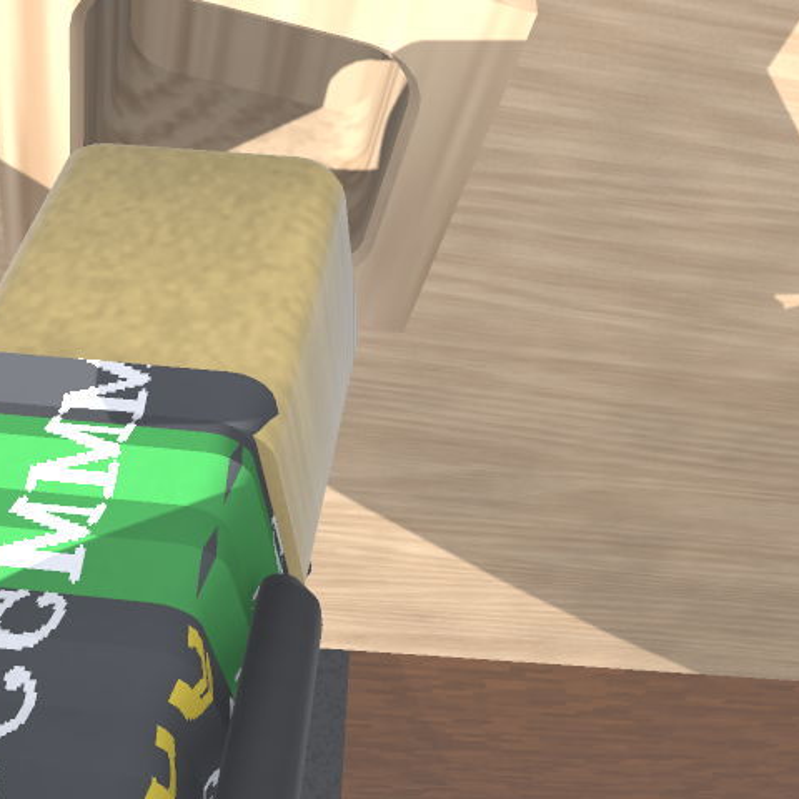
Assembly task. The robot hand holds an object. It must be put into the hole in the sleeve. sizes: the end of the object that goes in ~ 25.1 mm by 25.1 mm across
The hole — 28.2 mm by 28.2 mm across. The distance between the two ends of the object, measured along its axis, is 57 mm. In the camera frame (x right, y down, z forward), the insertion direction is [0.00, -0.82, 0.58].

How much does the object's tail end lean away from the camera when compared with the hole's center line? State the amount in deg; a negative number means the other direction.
-1
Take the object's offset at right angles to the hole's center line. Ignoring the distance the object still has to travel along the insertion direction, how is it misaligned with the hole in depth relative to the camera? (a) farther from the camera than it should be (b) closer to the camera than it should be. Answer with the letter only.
a
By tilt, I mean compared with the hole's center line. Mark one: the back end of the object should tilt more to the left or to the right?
right
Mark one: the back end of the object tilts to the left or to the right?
left
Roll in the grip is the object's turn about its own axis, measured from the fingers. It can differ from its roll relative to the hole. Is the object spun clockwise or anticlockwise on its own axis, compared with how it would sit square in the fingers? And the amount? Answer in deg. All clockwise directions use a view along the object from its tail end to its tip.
0 deg
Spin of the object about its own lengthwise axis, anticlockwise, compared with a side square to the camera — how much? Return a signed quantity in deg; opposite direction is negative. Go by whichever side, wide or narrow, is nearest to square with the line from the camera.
+23
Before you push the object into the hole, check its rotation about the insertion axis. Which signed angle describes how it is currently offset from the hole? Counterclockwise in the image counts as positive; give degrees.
+17°
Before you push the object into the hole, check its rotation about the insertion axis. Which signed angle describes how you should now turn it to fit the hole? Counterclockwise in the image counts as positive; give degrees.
-17°
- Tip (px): (226, 250)
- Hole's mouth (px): (237, 151)
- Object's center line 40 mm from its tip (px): (90, 635)
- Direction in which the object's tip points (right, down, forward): [0.11, -0.78, 0.62]
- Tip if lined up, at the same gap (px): (230, 195)
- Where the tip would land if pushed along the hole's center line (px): (233, 207)
